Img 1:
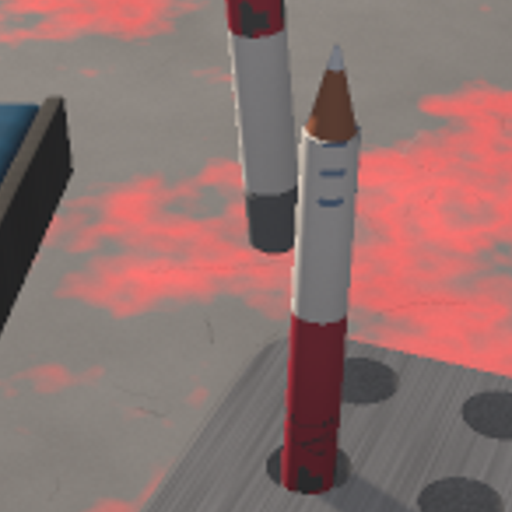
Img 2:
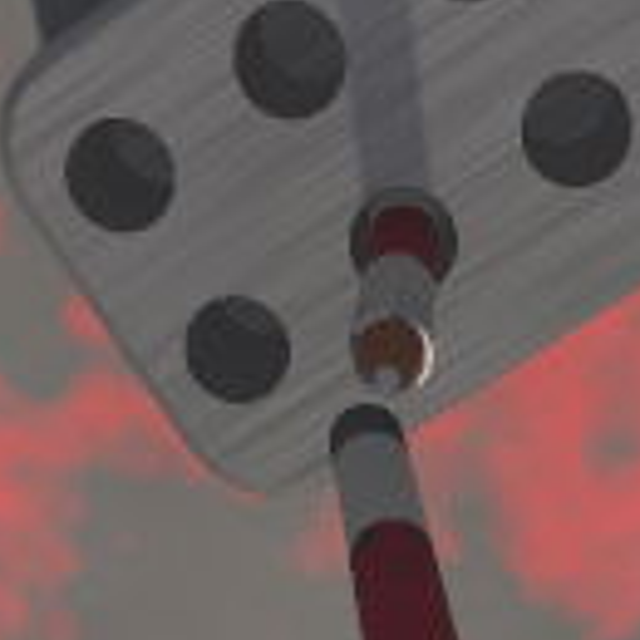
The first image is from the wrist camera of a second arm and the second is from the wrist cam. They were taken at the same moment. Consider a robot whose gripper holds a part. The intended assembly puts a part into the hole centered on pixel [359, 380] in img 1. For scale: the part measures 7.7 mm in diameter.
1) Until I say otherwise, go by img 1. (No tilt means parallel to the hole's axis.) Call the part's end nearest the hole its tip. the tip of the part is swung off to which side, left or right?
right

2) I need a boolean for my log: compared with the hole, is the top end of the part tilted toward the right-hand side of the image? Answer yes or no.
no

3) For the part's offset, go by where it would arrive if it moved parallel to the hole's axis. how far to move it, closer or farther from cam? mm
farther, 8 mm

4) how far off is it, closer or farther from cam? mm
closer, 8 mm

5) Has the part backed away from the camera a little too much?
No

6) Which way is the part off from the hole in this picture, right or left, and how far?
Left, 13 mm

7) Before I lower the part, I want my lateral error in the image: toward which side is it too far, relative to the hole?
The left.

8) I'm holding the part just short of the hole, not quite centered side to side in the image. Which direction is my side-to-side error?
Leftward.
